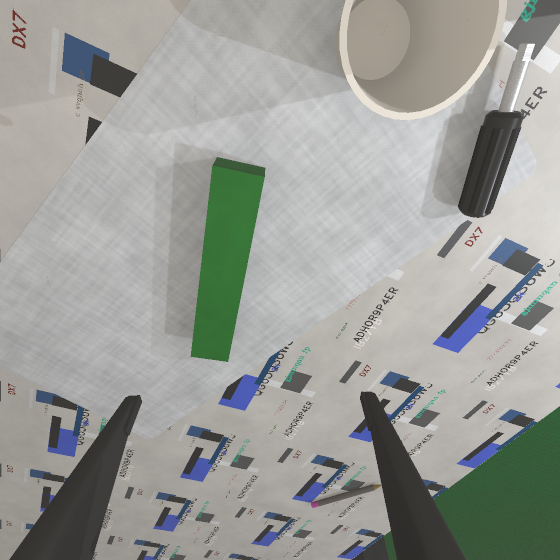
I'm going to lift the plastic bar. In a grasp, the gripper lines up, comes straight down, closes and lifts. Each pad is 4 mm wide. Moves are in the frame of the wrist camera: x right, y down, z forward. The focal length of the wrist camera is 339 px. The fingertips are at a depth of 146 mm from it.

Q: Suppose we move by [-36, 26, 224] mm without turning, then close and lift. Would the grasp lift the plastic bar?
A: No

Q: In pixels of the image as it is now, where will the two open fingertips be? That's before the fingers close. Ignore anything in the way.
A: [192, 350] and [278, 349]

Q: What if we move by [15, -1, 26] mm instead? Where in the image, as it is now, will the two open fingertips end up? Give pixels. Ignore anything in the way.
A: [192, 378] and [377, 375]

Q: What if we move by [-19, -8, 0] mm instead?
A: [96, 379] and [315, 376]
